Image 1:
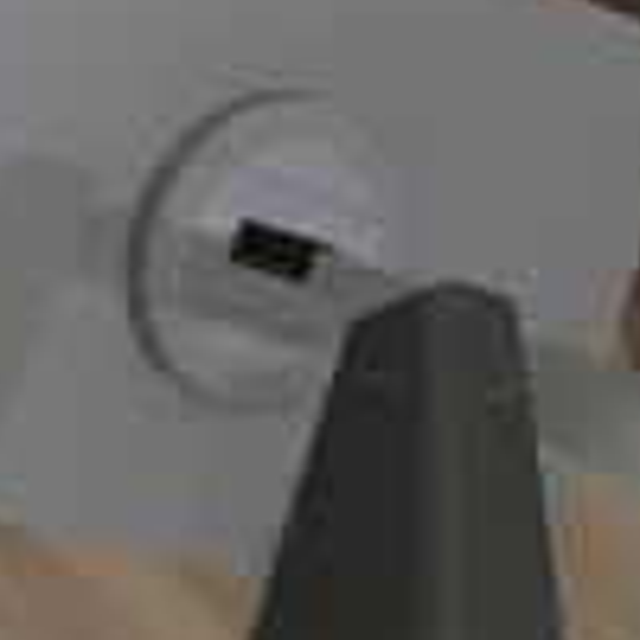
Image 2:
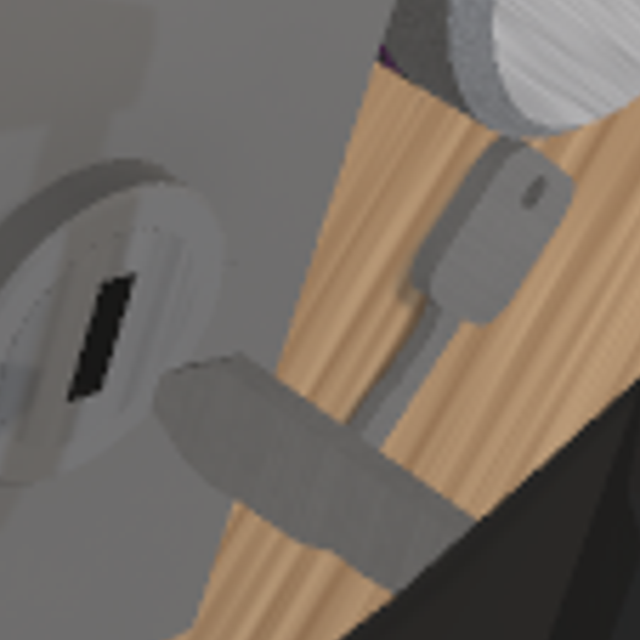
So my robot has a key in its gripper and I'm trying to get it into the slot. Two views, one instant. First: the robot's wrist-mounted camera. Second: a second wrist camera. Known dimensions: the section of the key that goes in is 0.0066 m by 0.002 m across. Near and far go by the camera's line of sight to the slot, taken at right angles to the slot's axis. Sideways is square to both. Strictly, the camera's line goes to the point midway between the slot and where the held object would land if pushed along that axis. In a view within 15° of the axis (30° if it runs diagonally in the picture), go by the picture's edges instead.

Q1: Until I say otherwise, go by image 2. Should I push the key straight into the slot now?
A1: Yes. It's lined up and straight, so slide it straight in.
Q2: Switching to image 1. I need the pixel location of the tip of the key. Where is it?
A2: (331, 272)
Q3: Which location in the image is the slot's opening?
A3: (285, 254)
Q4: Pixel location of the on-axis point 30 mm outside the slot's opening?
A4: (593, 402)
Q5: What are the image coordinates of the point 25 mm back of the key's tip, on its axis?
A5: (597, 398)
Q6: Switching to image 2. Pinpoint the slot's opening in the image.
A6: (100, 337)
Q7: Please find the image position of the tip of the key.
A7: (169, 385)
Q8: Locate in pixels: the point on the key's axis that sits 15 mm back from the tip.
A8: (386, 544)
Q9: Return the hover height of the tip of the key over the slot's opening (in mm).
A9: 5.0 mm
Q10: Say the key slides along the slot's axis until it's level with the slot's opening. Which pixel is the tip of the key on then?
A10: (103, 337)
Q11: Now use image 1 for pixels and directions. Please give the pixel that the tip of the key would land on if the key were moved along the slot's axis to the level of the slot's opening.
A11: (287, 251)
